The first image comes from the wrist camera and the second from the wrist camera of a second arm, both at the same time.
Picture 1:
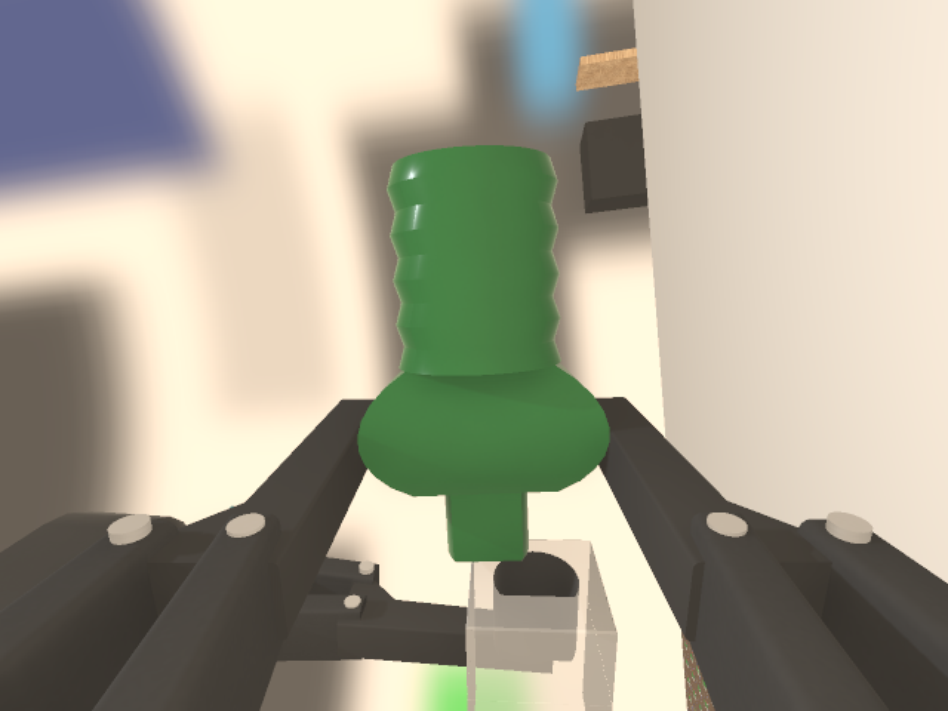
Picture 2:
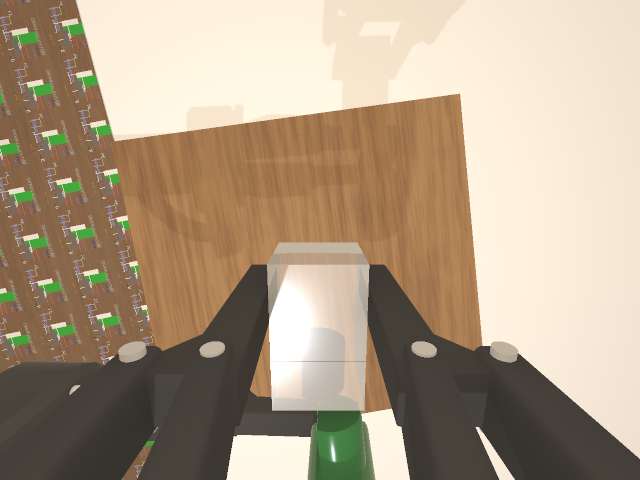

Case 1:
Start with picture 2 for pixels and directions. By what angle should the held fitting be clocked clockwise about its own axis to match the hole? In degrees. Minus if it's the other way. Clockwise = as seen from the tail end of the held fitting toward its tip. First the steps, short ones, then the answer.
Across its tip, its midline runs from (312, 413) to (353, 410)
Matched to the hole, that would run from (312, 414) to (353, 410)
So it's rolled about 2° anticlockwise
Final answer: 2
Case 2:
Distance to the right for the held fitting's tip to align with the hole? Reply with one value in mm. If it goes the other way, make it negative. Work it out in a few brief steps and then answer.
Tip at (333, 412), hole at (318, 382)
Gap along the axis ≈ 3.6 mm
Pushed straight in, it lands at (333, 402)
Its miss has a component of 15.0 px to the right
Scale that way ≈ 2.86 px/mm
Offset = 15.0 / 2.86 = 5.2 mm
Final answer: -5.2
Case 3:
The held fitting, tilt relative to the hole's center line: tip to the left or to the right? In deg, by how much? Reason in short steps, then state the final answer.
Tip at (333, 412)
20 mm back along its center line: (338, 463)
If it were straight, that would be at (332, 461)
The difference has a component of 6.4 px to the right
At about 2.88 px/mm, that's 6.4 / 2.88 = 2.2 mm
Its tail end leans asin(2.2 / 20) = 6° that way, so its tip points to the left
Final answer: 6 degrees left
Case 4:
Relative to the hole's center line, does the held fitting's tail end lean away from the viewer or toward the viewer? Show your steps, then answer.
Tip at (333, 412)
20 mm back along its center line: (338, 463)
If it were straight, that would be at (332, 461)
The difference has a component of 1.8 px toward the viewer
At about 2.5 px/mm, that's 1.8 / 2.5 = 0.7 mm
Its tail end leans asin(0.7 / 20) = 2° that way, so its tip points away from the viewer
Final answer: Toward
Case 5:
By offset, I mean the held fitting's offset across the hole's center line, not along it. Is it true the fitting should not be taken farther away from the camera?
No
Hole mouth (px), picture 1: (535, 578)
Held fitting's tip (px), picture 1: (488, 549)
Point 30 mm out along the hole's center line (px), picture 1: (538, 456)
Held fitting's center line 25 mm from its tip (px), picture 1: (483, 446)
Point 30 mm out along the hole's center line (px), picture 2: (318, 451)
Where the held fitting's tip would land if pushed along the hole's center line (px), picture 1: (488, 562)
